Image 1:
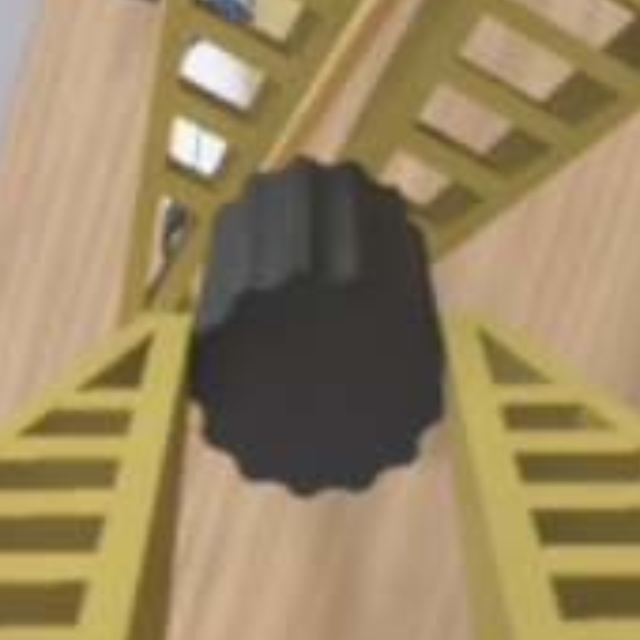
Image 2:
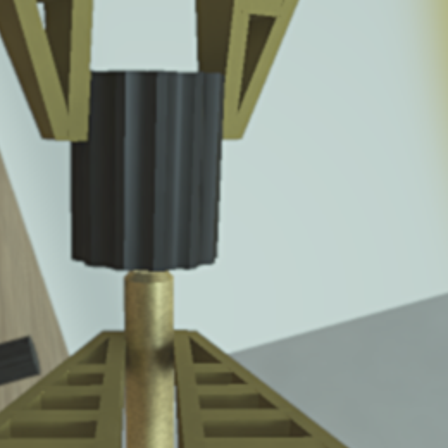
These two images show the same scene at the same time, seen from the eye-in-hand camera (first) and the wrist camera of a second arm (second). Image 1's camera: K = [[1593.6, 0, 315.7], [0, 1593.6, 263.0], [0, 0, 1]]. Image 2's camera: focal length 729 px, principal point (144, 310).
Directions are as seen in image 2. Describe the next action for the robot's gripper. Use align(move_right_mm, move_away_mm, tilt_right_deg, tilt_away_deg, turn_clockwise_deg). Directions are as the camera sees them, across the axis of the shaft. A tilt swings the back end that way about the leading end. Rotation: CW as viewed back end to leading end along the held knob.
align(0.6, 20.1, -1, -1, 0)
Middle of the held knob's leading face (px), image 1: (315, 258)
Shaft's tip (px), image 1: (196, 400)
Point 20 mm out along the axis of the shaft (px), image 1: (188, 522)
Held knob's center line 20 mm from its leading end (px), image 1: (317, 373)
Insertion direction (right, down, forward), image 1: [-0.04, -0.42, 0.91]
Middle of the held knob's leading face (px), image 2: (144, 257)
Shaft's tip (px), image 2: (148, 269)
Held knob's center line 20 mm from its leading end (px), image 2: (146, 93)
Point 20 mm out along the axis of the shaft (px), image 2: (147, 137)
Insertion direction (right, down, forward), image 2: [0.01, 0.96, 0.28]
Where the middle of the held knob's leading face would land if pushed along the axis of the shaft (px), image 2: (144, 303)
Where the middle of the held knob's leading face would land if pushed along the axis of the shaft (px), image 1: (313, 229)
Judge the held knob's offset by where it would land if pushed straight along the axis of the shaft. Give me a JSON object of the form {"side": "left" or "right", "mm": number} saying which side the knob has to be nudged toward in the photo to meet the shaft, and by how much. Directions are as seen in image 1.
{"side": "left", "mm": 10}
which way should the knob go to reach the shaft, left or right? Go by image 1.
left
